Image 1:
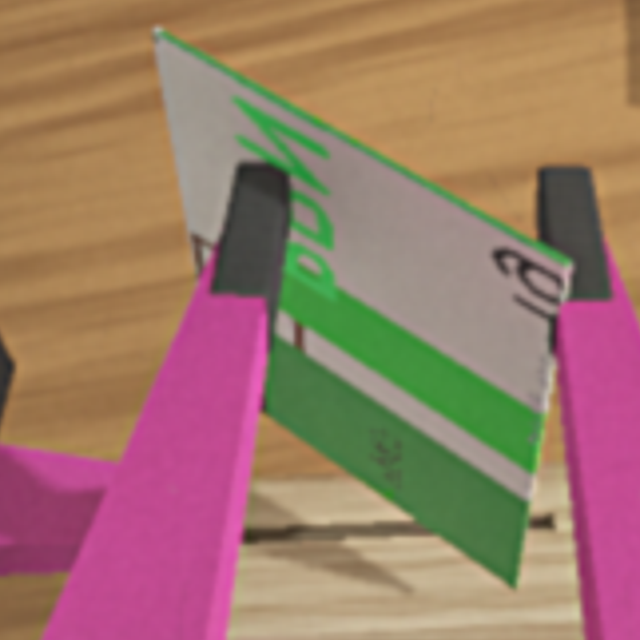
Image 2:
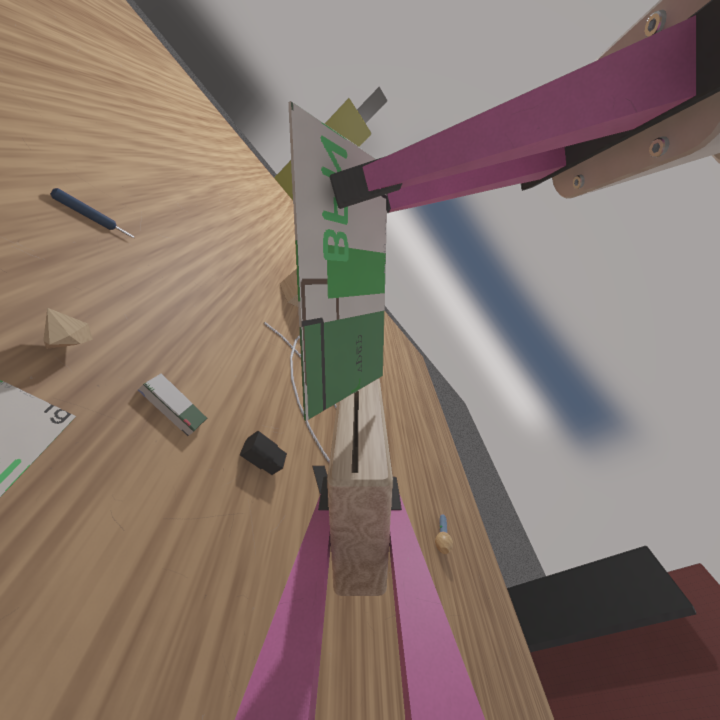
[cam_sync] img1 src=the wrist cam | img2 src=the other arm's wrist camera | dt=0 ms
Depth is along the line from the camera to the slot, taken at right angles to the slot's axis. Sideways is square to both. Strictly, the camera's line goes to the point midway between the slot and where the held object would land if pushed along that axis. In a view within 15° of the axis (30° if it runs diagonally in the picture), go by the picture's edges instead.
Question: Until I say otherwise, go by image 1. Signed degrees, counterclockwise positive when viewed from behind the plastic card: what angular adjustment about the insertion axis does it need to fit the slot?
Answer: +31

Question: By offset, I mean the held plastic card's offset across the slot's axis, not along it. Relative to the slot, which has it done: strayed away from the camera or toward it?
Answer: away

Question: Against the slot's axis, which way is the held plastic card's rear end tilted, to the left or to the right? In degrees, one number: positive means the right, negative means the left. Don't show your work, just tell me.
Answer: 7

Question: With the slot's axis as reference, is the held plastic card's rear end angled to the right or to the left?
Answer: Right

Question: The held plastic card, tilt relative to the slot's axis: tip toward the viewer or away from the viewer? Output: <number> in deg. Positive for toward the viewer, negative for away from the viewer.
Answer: -3

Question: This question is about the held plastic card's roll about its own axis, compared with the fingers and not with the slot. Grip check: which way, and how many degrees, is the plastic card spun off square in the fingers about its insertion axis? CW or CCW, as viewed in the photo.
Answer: CW 31°

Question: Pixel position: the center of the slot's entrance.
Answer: (376, 529)

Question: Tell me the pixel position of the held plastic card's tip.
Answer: (357, 476)

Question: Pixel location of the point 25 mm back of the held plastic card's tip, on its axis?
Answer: (354, 399)

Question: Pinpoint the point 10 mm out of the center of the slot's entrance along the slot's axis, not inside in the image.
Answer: (367, 502)

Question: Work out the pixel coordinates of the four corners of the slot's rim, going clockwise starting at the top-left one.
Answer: (204, 529), (553, 513), (555, 530), (201, 546)

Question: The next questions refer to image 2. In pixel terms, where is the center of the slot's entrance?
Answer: (355, 423)

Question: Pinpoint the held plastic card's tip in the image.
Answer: (350, 394)

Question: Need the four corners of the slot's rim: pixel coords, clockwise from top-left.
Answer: (354, 391), (358, 391), (358, 472), (351, 472)

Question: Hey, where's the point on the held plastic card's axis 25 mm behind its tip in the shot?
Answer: (350, 331)

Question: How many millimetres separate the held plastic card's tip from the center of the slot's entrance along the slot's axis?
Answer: 14.2 mm

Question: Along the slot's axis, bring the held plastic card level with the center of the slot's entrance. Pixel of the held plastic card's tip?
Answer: (351, 424)

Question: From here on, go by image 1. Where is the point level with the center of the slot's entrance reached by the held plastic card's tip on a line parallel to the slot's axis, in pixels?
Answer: (371, 516)

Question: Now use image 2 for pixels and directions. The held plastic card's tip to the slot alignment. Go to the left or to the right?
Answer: Right

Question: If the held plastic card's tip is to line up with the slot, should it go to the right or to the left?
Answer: Right
